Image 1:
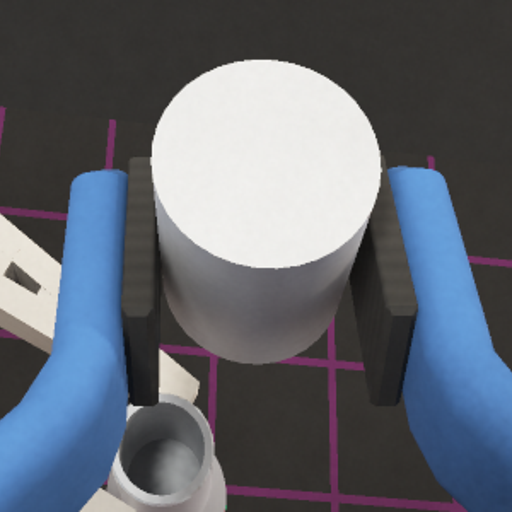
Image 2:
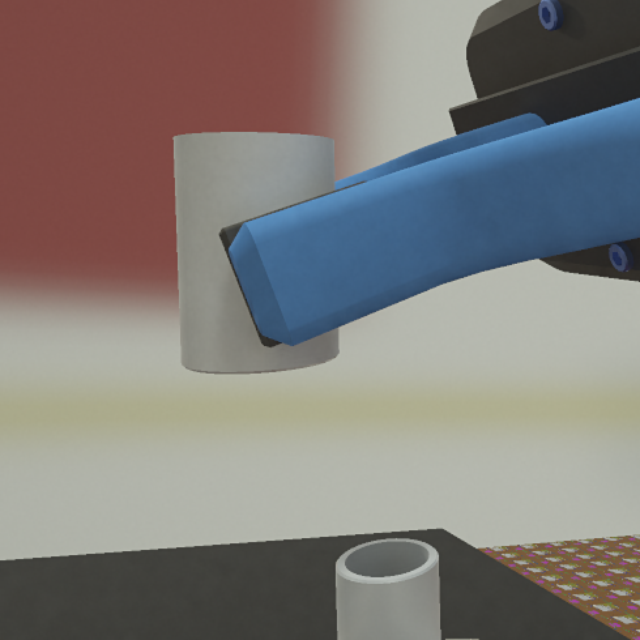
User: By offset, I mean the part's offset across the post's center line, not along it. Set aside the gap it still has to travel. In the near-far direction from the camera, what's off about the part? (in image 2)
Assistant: It's too far from the camera.

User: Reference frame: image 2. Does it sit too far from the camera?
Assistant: Yes.

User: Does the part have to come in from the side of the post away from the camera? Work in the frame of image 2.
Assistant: Yes

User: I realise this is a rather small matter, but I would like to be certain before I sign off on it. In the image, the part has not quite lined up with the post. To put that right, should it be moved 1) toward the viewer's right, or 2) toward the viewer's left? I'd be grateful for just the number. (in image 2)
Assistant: 1

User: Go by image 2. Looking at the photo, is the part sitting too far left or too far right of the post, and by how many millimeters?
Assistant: Too far left, 12.5 mm
